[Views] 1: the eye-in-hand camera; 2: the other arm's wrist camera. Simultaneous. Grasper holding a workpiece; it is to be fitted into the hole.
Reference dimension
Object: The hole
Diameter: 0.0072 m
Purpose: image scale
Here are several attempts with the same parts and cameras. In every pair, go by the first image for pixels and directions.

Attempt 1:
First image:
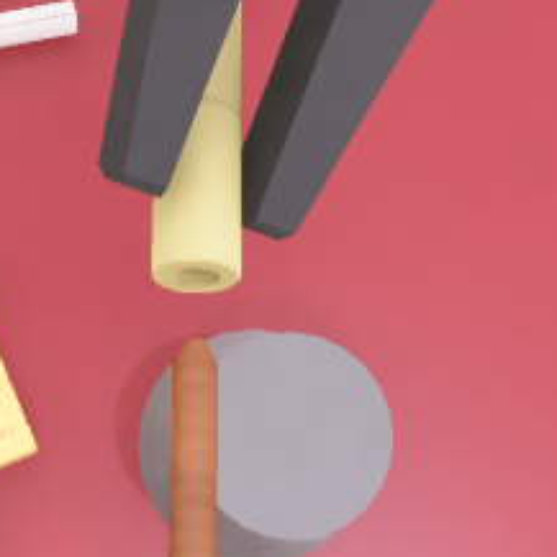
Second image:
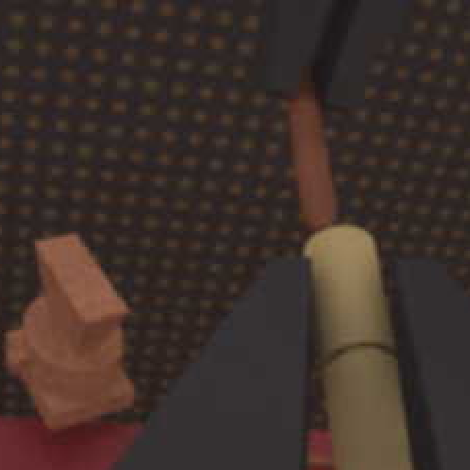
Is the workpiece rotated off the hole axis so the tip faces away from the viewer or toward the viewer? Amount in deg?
0 deg

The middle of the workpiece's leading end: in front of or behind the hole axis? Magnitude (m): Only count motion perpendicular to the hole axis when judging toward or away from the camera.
behind, 0.0045 m
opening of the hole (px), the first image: [196, 277]
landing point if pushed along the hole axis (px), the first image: [196, 289]

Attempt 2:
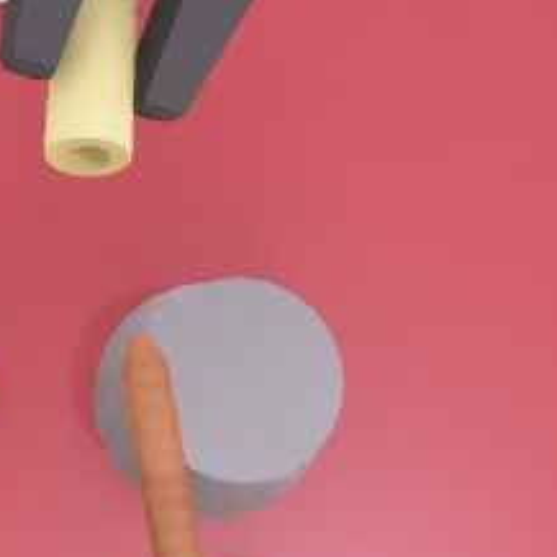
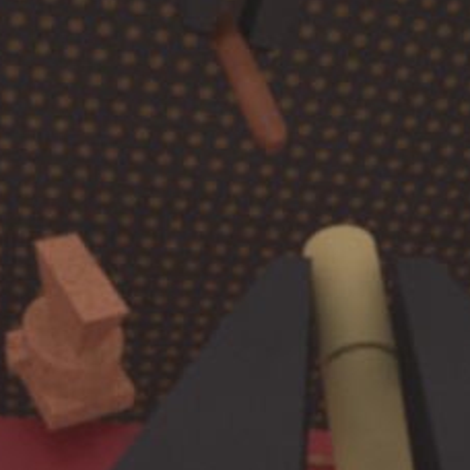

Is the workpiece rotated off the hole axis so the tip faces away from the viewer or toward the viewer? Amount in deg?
toward, 5 deg

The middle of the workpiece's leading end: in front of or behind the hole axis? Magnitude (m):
behind, 0.0024 m
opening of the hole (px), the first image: [87, 157]
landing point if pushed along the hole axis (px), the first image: [145, 167]

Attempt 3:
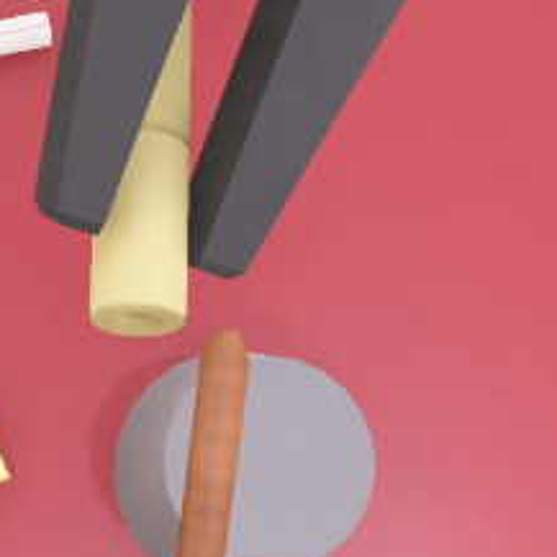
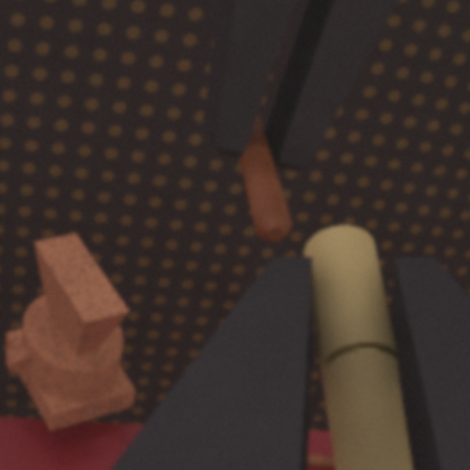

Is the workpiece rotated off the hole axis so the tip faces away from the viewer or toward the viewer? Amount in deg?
toward, 20 deg

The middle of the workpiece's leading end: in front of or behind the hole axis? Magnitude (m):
behind, 0.0007 m
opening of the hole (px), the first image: [137, 321]
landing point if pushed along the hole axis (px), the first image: [229, 324]

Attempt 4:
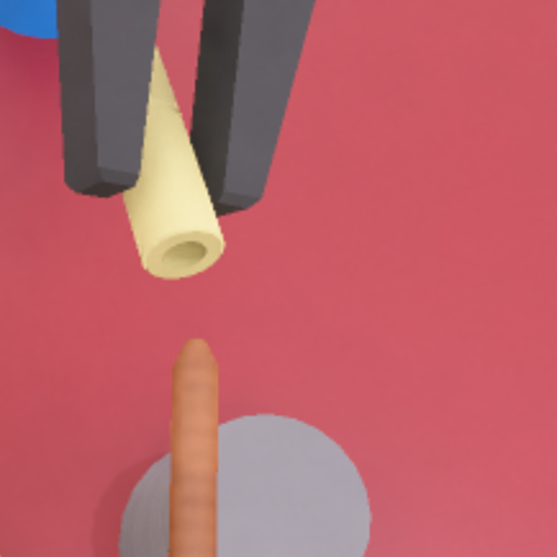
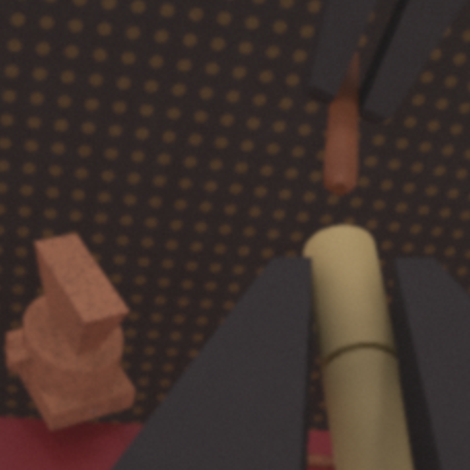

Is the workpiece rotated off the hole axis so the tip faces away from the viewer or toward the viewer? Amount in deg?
toward, 9 deg

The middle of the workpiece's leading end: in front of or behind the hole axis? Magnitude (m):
in front, 0.0009 m
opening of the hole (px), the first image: [184, 255]
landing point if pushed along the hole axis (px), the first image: [170, 256]
